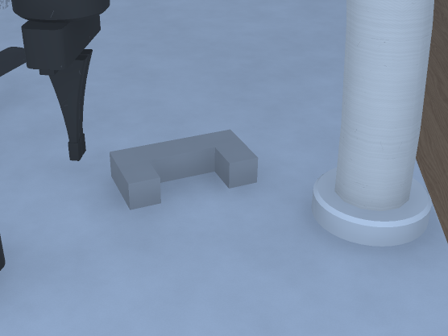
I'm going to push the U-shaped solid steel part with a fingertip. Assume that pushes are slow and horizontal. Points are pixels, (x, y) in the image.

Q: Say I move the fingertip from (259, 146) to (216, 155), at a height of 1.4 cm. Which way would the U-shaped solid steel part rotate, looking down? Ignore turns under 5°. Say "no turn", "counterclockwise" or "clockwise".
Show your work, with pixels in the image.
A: In the image, it goes mostly left.
The center of mass is at (181, 164).
The push's line passes through the center of mass.
Pushing left, through the center of mass, slides it with almost no turn.
Answer: no turn
